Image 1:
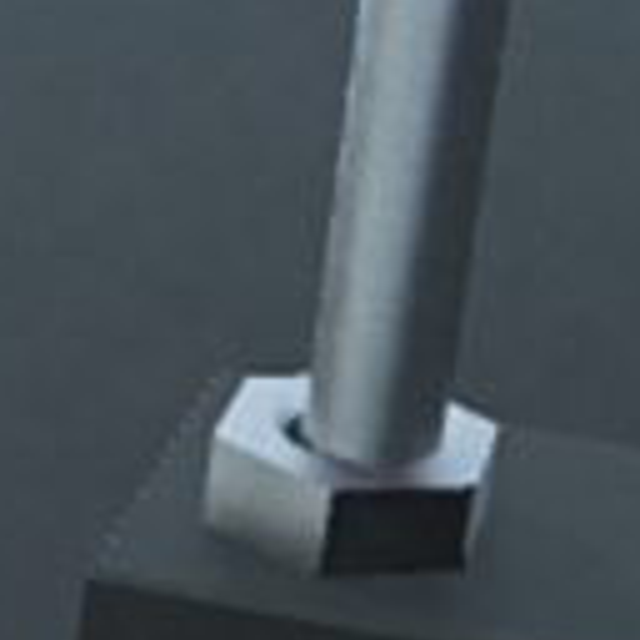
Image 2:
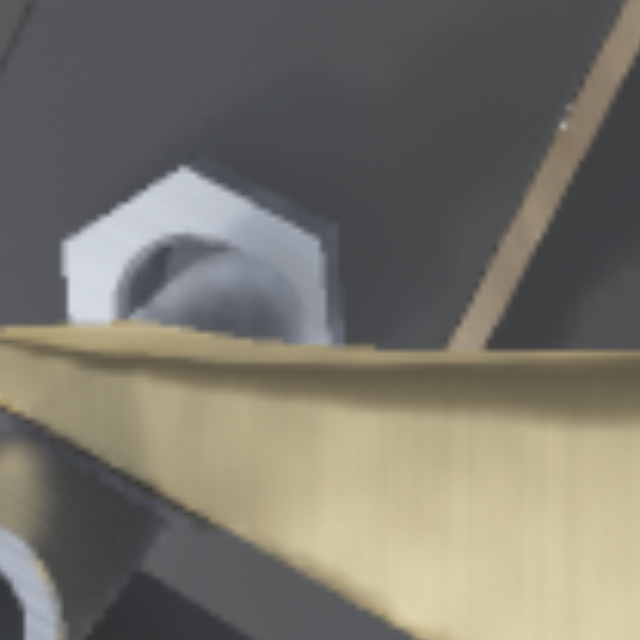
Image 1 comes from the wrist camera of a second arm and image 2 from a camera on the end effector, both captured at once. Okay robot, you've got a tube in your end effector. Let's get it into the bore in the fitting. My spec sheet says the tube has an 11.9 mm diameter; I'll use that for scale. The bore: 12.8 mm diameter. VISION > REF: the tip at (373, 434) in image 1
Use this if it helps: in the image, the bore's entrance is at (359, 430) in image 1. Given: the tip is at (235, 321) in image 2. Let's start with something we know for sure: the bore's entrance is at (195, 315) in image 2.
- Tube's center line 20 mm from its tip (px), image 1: (405, 213)
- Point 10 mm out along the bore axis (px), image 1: (376, 322)
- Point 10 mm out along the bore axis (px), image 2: (171, 338)
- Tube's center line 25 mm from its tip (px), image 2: (174, 386)
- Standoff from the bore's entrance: 1.3 mm
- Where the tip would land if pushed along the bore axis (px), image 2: (237, 318)
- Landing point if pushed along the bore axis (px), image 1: (371, 448)

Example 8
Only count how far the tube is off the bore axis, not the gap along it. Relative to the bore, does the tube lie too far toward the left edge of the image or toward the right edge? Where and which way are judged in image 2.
It lies too far toward the right edge.

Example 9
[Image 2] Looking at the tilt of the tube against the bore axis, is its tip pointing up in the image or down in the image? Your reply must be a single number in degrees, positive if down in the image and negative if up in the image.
-0.5
